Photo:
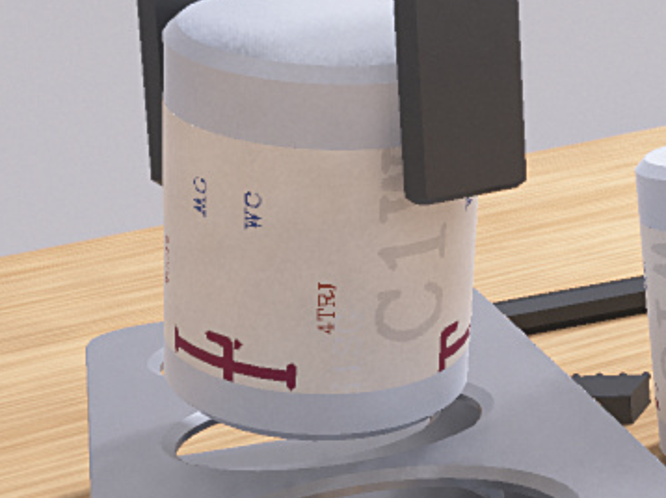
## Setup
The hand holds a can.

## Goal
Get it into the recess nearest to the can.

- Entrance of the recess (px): (328, 419)
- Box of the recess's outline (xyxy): [174, 378, 480, 465]
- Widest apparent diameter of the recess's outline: 308 px
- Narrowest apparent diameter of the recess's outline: 78 px
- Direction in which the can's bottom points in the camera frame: [-0.07, 0.92, 0.38]
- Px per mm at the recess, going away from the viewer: 1.7
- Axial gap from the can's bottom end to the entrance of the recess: 6.3 mm
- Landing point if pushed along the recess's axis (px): (321, 418)
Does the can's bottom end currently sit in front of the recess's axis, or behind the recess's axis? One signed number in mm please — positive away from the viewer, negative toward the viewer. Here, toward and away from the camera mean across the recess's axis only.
+1.2
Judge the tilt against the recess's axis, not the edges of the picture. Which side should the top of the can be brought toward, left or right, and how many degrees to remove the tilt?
Left, 8°
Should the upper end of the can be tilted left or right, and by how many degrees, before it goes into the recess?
Left, 8 degrees
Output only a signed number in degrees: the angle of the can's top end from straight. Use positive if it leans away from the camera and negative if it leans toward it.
-12
